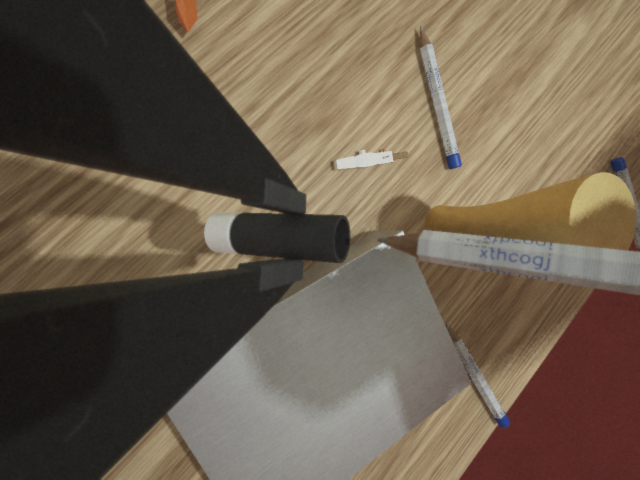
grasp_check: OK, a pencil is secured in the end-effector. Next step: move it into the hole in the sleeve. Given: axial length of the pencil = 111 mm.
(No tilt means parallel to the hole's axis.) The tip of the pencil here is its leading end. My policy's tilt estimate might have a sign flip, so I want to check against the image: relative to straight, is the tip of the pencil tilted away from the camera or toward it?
The tip is tilted away from the camera.

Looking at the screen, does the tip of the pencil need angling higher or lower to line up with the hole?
Lower

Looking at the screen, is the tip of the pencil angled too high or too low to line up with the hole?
Too high

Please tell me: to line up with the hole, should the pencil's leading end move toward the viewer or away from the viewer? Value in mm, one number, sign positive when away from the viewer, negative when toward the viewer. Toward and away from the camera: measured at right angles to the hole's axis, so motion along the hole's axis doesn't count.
-0.6
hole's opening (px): [342, 239]
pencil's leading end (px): [377, 239]
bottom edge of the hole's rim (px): [341, 259]
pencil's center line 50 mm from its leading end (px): [547, 261]
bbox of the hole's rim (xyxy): [334, 219, 349, 259]
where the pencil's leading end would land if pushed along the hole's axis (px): [343, 237]
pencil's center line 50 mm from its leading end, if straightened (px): [545, 249]
